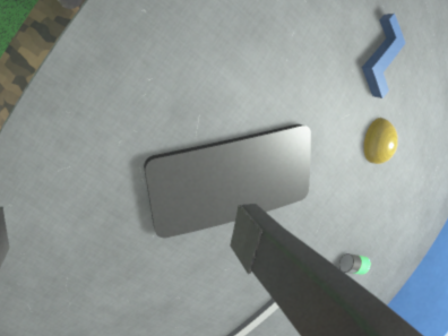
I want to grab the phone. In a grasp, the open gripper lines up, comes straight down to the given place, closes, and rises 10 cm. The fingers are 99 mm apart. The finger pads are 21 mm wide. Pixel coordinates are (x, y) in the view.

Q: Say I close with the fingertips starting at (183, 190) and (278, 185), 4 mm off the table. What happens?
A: A finger hits the phone on the way in.
